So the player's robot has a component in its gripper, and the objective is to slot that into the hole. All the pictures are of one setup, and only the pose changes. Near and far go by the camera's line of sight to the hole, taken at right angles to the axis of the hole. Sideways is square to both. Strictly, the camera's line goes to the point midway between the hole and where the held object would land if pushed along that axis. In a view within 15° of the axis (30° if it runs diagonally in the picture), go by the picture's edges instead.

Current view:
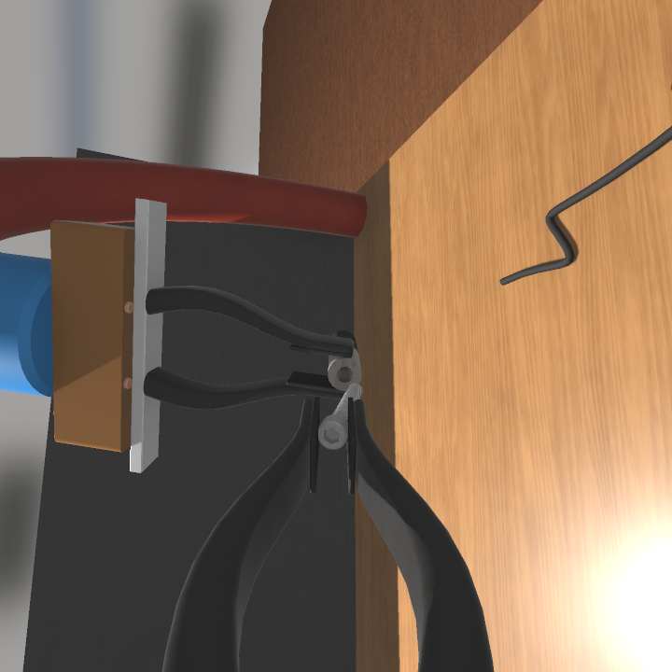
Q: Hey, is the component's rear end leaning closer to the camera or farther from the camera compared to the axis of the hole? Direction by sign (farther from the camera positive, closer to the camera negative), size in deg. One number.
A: -1
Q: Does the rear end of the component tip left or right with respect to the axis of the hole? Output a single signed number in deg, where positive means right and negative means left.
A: -12
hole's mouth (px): (344, 374)
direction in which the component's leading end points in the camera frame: [0.21, -0.21, 0.96]

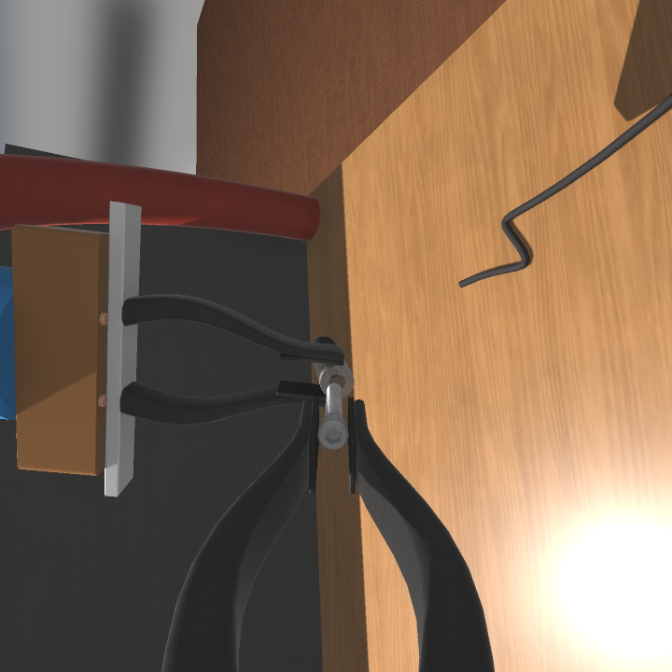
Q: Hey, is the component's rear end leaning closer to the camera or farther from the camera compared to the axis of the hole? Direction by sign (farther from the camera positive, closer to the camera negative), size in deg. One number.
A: -3
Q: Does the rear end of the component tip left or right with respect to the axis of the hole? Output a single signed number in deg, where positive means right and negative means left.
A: -7
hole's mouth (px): (337, 382)
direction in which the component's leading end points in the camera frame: [0.00, -0.21, 0.98]

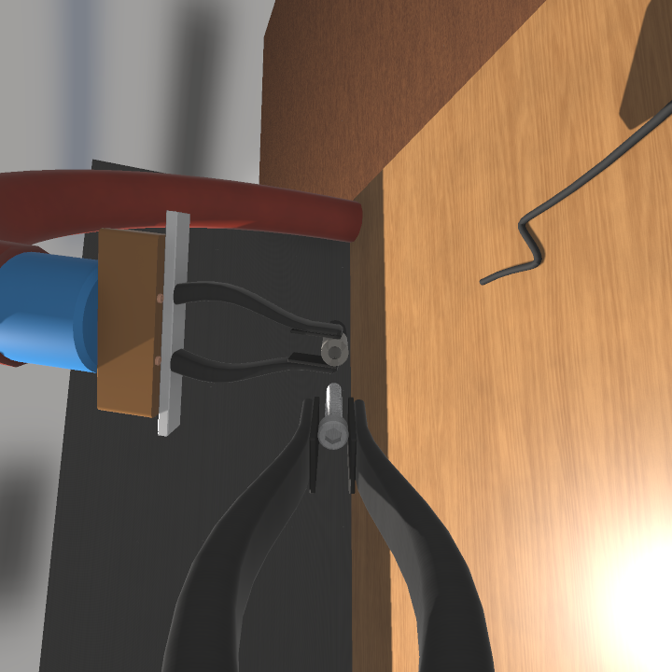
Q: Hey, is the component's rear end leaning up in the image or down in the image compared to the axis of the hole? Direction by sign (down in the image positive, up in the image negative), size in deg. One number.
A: 0
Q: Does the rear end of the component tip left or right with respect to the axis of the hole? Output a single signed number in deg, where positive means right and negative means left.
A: 0
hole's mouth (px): (334, 352)
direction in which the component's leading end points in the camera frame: [0.00, -0.21, 0.98]

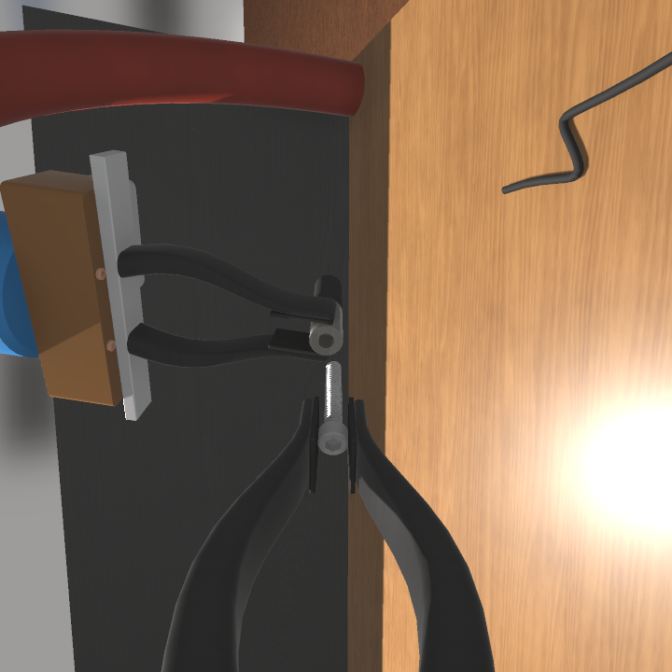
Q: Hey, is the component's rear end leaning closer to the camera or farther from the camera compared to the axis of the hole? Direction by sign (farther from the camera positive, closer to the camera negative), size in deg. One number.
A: 0
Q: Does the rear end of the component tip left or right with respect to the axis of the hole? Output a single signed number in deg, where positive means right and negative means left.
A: 0
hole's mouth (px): (326, 340)
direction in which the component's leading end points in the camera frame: [0.00, -0.48, 0.87]

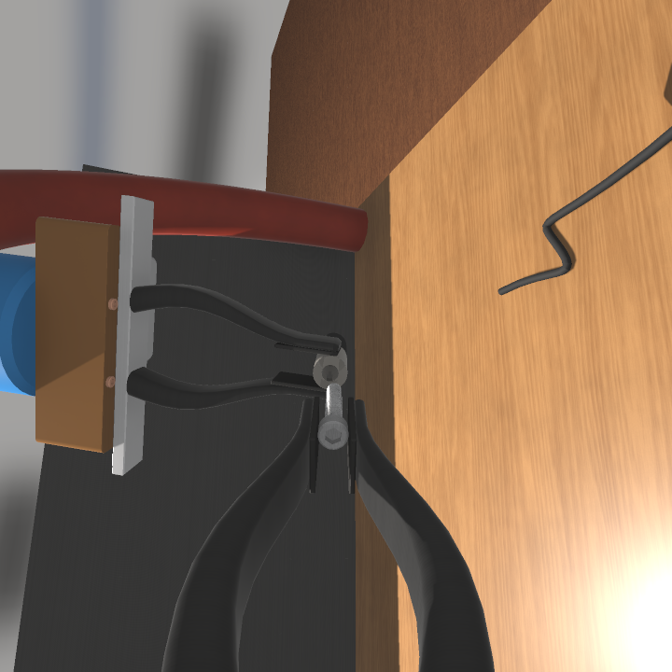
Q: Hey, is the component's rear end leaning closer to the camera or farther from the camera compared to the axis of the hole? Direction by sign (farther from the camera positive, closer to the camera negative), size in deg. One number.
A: 2
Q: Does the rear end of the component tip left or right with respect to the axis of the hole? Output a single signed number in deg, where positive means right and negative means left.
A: 1
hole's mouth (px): (330, 373)
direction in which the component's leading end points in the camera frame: [0.00, -0.21, 0.98]

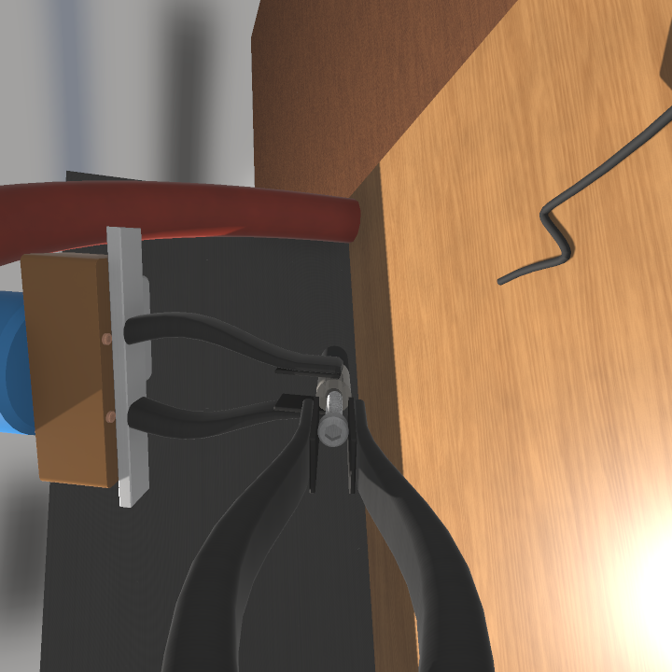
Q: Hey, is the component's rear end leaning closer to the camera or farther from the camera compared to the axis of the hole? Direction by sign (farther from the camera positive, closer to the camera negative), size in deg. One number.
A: -6
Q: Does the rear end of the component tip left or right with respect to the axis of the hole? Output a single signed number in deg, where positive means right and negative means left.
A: 0
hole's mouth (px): (333, 396)
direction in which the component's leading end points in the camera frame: [0.01, -0.10, 0.99]

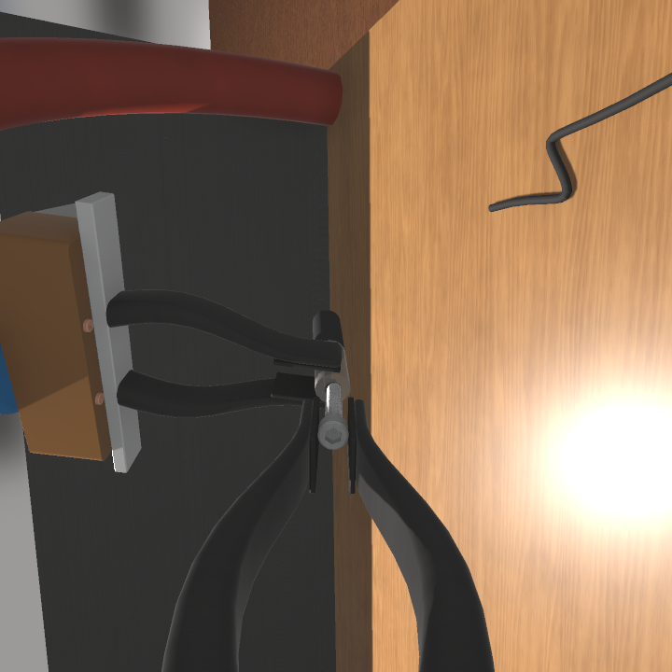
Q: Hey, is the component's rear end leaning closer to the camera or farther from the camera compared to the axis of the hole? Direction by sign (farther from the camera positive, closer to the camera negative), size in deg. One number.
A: -18
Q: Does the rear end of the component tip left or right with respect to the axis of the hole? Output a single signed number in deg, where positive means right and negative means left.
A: -2
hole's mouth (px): (332, 389)
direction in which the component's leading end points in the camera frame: [0.00, -0.21, 0.98]

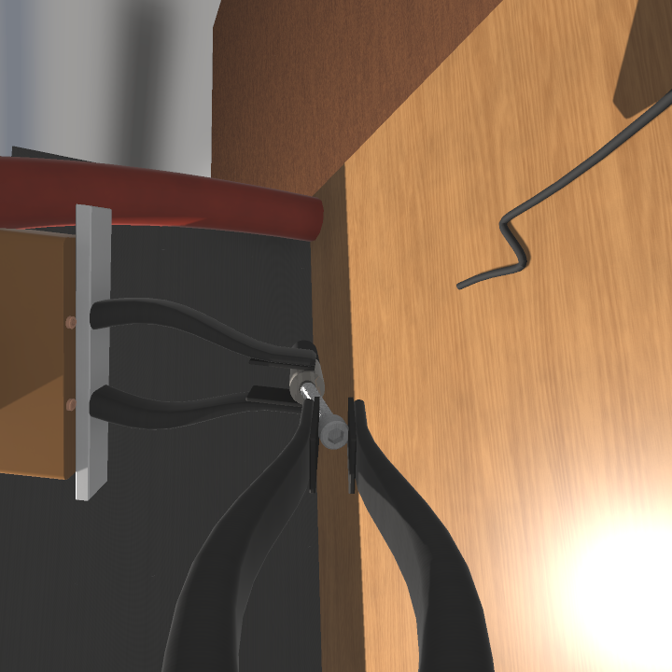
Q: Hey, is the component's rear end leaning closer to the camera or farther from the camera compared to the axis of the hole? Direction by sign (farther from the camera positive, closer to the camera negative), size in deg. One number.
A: 1
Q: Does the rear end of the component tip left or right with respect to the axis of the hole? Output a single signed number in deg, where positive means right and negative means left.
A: 9
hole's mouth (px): (307, 388)
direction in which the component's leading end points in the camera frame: [-0.25, -0.21, 0.94]
